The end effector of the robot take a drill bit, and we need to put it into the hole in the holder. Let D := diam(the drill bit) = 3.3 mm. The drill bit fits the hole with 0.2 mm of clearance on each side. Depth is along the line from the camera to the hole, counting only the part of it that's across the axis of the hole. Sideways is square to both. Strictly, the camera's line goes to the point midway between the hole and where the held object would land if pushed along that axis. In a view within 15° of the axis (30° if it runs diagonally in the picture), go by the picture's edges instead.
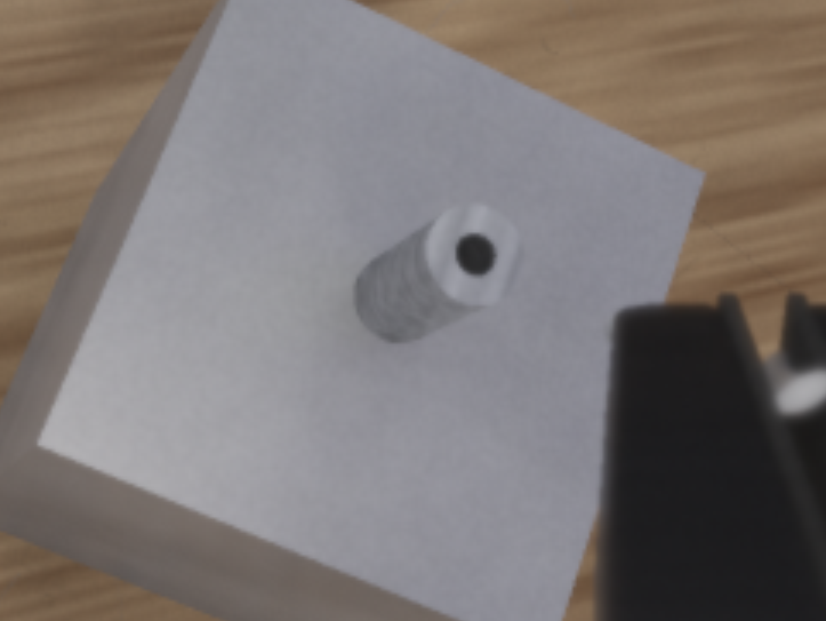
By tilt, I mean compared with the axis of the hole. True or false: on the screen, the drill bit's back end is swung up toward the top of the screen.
False
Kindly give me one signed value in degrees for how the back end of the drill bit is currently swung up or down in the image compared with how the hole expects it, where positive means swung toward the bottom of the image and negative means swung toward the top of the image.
+4.4°
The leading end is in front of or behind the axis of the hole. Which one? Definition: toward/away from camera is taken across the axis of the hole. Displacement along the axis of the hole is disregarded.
Behind
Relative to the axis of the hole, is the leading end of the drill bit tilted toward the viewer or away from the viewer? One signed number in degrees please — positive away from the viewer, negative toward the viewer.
20.4
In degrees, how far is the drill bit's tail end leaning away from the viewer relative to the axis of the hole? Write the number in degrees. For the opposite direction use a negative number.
-20.4
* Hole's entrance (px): x=475, y=254
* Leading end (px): x=623, y=330
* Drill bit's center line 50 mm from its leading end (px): x=774, y=381
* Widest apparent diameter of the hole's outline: 44 px
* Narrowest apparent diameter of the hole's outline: 40 px
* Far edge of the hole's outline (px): x=494, y=246
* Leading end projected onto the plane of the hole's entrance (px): x=589, y=342
